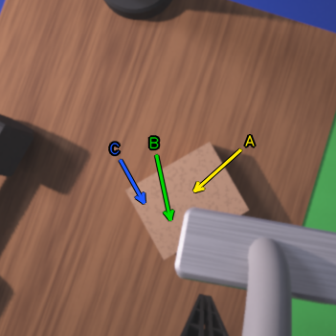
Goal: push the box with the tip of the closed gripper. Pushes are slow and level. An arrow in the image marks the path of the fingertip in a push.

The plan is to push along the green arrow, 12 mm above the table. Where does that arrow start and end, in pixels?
From (156, 155) to (170, 219)

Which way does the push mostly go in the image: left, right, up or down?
down

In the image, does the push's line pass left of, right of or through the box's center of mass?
Left of it

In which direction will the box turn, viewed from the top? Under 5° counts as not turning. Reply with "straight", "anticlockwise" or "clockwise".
anticlockwise
